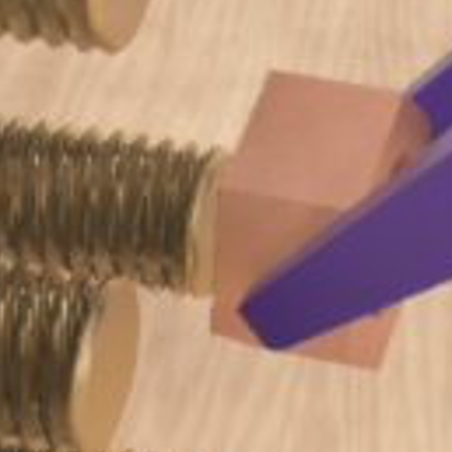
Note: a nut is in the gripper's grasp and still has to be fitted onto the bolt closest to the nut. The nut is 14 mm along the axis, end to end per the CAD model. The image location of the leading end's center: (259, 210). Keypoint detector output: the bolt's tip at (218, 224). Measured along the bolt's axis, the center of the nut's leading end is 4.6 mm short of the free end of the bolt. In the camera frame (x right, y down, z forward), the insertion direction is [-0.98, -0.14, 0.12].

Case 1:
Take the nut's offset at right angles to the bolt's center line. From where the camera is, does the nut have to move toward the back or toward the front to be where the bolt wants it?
back
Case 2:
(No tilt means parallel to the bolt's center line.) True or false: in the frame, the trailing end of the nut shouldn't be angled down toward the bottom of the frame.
True
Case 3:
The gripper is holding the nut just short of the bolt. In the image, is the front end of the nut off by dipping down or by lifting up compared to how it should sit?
up
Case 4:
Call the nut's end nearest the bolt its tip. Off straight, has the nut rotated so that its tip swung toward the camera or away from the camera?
Away from the camera
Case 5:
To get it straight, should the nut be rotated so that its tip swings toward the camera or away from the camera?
Toward the camera
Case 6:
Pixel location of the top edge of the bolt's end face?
(230, 153)
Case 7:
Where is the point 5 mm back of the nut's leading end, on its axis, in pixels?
(307, 219)
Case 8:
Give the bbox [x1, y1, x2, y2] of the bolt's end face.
[197, 153, 238, 296]
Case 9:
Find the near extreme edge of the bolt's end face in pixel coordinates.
(201, 222)
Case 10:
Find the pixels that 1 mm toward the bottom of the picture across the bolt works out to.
10.0
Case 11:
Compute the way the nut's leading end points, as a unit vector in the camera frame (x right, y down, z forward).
[-0.97, -0.16, 0.19]
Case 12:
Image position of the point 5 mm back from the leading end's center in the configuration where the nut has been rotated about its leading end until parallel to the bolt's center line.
(308, 218)
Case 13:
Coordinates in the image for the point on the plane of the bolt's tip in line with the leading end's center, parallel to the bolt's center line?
(213, 203)
